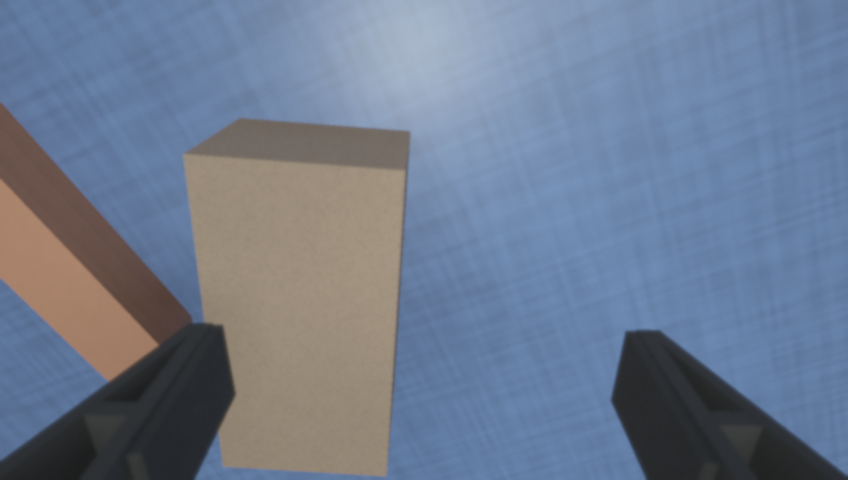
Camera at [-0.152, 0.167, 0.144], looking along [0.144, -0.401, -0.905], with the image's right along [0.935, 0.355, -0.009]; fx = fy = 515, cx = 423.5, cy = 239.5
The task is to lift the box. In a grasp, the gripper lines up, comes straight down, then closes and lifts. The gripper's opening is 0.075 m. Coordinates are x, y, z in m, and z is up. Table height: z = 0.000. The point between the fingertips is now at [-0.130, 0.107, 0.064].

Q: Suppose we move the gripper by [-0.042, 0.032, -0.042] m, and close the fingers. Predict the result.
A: The fingers miss it, and close on air.
